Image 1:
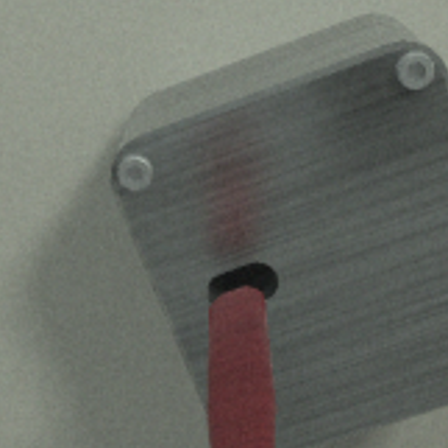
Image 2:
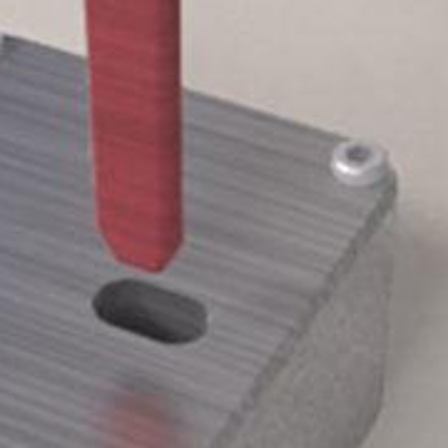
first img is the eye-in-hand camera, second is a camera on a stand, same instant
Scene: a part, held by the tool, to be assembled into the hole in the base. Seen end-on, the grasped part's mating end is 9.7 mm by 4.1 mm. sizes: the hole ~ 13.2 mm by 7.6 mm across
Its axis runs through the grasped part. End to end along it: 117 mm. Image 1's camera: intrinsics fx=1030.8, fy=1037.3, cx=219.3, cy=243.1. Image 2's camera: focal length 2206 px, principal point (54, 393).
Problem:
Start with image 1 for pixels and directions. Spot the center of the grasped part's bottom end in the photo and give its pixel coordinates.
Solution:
(236, 296)
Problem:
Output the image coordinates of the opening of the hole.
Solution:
(242, 287)
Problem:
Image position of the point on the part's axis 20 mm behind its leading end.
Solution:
(238, 347)
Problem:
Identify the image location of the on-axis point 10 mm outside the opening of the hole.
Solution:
(243, 310)
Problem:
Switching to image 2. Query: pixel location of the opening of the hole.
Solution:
(151, 311)
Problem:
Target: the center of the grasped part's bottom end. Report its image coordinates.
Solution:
(140, 261)
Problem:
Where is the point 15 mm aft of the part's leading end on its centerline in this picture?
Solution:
(136, 146)
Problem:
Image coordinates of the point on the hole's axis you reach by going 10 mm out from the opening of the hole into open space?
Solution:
(149, 240)
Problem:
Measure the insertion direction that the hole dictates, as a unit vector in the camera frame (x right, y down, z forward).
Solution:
[0.05, 0.70, 0.72]
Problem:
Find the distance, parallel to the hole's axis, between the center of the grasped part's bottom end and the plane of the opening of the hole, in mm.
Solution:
9.5 mm
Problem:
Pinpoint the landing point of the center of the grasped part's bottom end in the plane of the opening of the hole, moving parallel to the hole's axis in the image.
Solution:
(142, 327)
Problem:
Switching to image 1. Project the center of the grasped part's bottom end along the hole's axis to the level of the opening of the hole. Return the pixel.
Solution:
(235, 275)
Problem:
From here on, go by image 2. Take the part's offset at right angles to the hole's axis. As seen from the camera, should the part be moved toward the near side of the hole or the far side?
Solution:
far
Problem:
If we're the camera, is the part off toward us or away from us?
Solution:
toward us
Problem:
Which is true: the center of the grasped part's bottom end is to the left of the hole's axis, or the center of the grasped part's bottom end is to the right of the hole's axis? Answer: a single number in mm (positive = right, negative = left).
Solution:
-1.0
